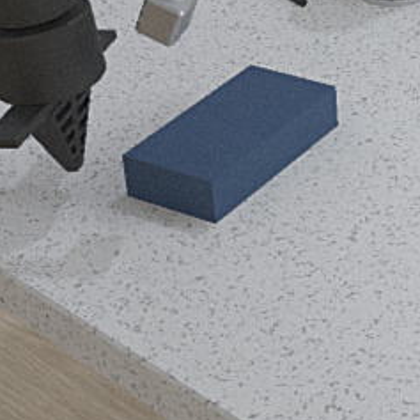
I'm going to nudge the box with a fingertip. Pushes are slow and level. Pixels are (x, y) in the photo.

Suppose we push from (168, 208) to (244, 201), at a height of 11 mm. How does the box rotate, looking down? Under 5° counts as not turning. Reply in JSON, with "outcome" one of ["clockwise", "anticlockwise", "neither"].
{"outcome": "anticlockwise"}
